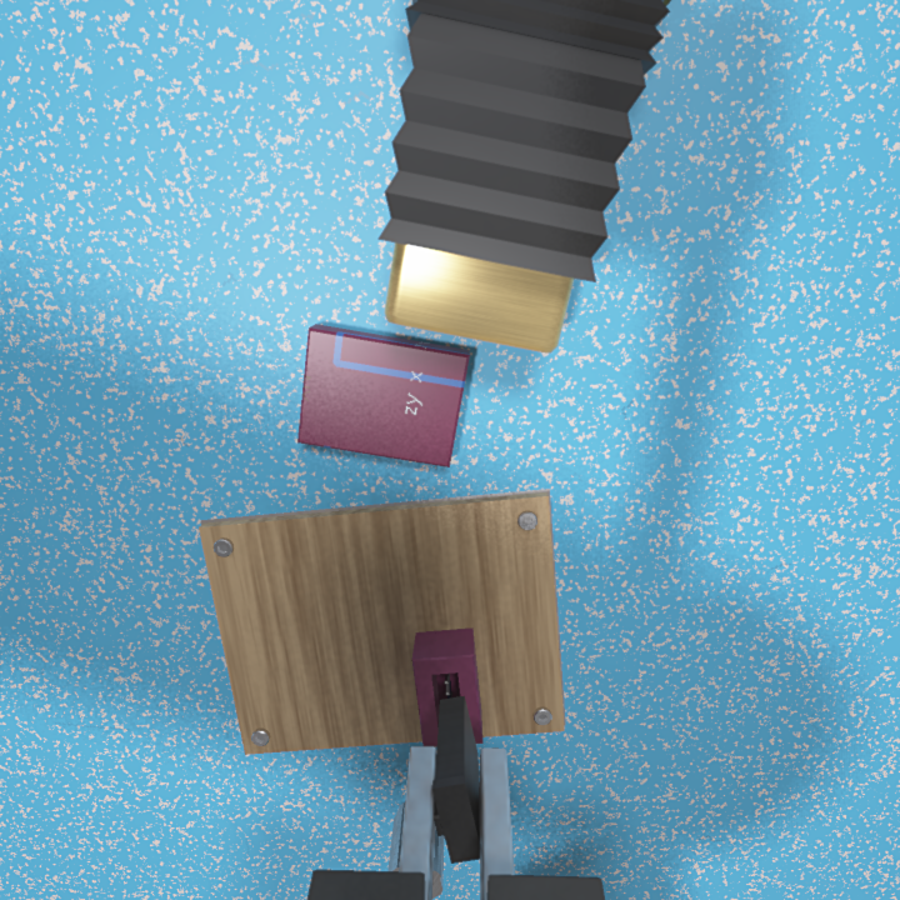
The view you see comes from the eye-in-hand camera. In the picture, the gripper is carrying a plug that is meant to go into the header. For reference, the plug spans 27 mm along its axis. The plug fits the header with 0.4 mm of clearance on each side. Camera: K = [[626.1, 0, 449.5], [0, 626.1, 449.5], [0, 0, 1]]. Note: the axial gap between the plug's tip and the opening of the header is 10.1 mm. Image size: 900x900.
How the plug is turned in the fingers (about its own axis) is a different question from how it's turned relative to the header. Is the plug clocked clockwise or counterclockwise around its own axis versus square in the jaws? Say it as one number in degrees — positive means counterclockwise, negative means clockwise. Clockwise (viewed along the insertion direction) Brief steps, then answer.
Across its leading end, its midline runs from (447, 728) to (471, 724)
Square in the fingers, that would run from (446, 726) to (471, 726)
So it's rolled about 12° counterclockwise
Answer: 12

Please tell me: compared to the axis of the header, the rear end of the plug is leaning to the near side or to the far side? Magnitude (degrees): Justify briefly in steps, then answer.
If it were straight, the plug would be seen about 37° from end-on
It's seen about 37° from end-on
Its rear end leans 37 - 37 = 0°
Answer: 0 degrees

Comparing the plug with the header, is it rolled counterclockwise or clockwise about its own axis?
counterclockwise

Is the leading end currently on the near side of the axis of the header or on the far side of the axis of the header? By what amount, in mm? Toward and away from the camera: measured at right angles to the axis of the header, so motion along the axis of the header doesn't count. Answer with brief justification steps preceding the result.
Leading end at (459, 726), header at (448, 703)
Gap along the axis ≈ 10.1 mm
Pushed straight in, it lands at (459, 698)
Its miss has a component of 5.2 px to the near side
Scale that way ≈ 3.72 px/mm
Offset = 5.2 / 3.72 = 1.4 mm
Answer: near side, 1.4 mm

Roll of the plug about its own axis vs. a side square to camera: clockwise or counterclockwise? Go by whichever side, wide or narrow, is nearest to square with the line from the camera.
counterclockwise
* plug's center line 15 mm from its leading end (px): (458, 776)
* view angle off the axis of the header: 35 degrees
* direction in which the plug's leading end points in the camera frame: [0.02, -0.23, 0.97]
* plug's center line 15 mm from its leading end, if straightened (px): (458, 776)
